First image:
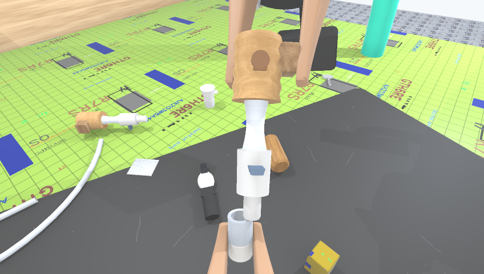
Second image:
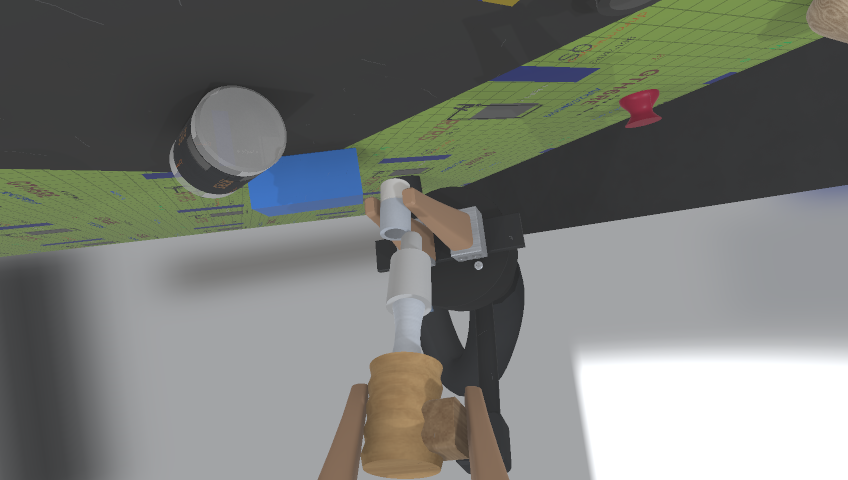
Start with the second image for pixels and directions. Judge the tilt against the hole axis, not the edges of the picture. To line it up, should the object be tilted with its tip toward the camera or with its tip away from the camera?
Tilt it 14° with its tip toward the camera.

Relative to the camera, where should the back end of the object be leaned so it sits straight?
Away from the camera

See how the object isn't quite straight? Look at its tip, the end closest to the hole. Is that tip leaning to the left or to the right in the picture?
Right

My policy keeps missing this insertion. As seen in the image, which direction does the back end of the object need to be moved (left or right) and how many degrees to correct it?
Right, 3 degrees

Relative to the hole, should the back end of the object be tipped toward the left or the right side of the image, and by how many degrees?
Toward the right side, 3 degrees

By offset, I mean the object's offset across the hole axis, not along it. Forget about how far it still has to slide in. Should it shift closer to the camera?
Yes

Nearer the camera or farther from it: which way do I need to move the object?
Nearer the camera.

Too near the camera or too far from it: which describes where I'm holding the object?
Too far from it.

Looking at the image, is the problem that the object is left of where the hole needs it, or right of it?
It's right of it.

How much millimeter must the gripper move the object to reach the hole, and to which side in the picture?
6.8 mm to the left
